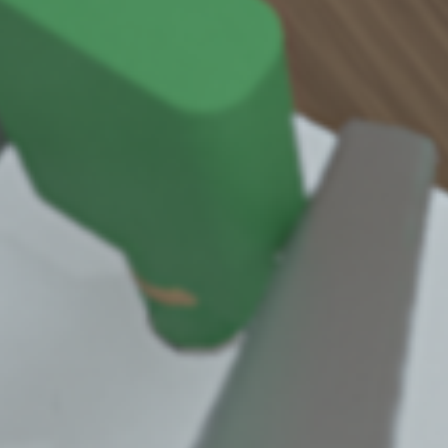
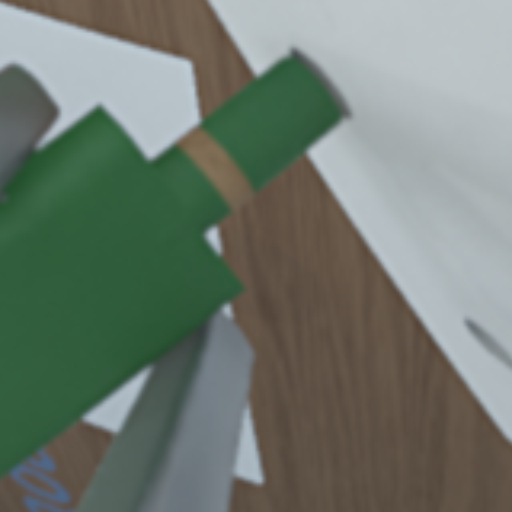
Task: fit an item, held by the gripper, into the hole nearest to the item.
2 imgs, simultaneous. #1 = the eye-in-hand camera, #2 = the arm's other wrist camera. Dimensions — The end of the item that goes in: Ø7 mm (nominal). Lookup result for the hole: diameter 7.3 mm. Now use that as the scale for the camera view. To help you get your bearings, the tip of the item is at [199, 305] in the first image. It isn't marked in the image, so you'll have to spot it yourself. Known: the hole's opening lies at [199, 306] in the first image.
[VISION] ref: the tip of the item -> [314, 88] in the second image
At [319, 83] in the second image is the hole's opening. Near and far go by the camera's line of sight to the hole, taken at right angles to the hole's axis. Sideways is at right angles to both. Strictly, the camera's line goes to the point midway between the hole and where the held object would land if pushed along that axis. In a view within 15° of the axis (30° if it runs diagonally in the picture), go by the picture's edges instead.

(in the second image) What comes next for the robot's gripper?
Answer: It's lined up and straight, so push it straight in.
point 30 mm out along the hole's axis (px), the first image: [131, 106]
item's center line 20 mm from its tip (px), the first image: [156, 182]
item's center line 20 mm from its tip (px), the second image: [112, 247]
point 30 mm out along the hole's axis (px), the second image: [14, 321]
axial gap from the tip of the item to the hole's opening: 1 mm
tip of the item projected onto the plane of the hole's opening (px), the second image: [319, 83]
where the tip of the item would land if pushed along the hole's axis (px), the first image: [200, 308]
